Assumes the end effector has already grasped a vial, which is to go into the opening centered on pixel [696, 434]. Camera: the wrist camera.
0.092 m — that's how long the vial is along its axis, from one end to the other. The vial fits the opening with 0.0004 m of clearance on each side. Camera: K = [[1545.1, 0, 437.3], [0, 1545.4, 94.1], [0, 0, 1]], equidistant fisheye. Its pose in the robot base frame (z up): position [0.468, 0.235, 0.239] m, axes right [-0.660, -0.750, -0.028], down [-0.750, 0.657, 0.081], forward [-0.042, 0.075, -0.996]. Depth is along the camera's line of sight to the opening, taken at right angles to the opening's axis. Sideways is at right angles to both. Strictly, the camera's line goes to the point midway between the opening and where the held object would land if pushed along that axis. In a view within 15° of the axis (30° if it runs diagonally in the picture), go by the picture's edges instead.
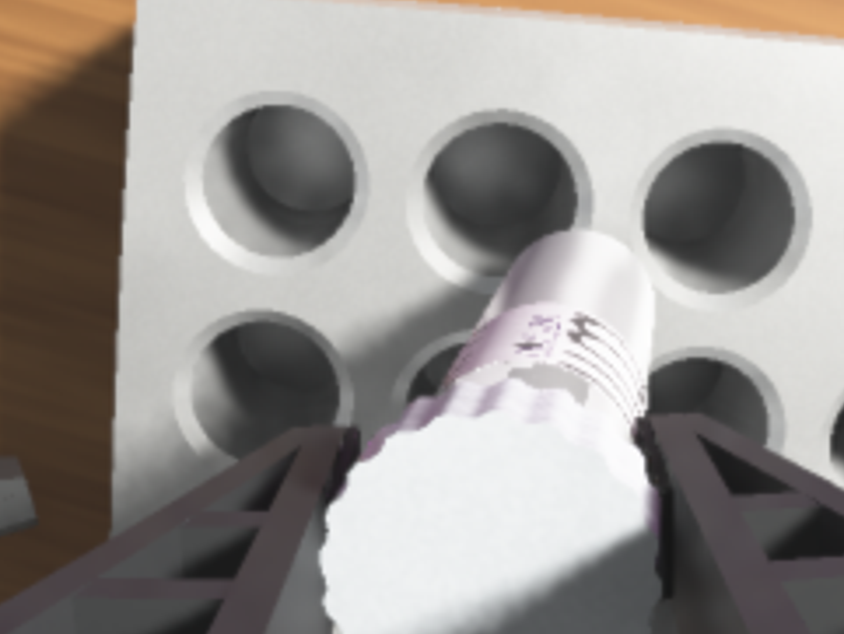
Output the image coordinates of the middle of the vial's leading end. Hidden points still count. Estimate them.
[577, 303]
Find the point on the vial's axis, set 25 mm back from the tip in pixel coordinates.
[562, 350]
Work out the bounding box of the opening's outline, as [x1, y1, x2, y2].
[621, 361, 771, 505]
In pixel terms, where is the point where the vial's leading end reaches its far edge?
[601, 365]
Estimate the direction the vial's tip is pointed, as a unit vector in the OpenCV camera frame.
[0.16, -0.08, 0.98]
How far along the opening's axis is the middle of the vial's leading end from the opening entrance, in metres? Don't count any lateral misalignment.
0.0023 m
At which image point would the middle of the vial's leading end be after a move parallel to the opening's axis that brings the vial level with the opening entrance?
[576, 299]
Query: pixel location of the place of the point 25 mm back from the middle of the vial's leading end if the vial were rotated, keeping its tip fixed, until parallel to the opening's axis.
[591, 351]
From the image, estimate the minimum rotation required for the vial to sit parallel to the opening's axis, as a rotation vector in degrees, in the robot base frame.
[5, -5, 0]
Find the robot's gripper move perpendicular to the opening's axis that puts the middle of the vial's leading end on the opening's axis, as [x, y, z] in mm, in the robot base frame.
[-24.4, -0.1, 0.0]
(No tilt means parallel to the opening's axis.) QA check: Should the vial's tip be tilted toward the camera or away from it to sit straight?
The tip should be tilted 3° toward the camera.
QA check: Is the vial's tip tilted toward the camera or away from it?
The tip is tilted 3° away from the camera.
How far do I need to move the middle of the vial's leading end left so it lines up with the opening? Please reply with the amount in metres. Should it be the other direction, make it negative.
-0.0082
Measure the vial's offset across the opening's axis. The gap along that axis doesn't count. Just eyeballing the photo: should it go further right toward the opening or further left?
It should go further right.
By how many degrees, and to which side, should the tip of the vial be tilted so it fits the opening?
7° to the left
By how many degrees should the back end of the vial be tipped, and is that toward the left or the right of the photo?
7°, toward the right.
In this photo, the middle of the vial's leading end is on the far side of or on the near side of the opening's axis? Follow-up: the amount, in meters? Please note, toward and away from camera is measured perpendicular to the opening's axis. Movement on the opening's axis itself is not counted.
0.0229 m to the near side
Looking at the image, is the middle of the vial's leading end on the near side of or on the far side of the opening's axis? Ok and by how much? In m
0.0229 m to the near side
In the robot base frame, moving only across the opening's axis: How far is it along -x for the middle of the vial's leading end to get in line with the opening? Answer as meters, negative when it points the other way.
0.0244
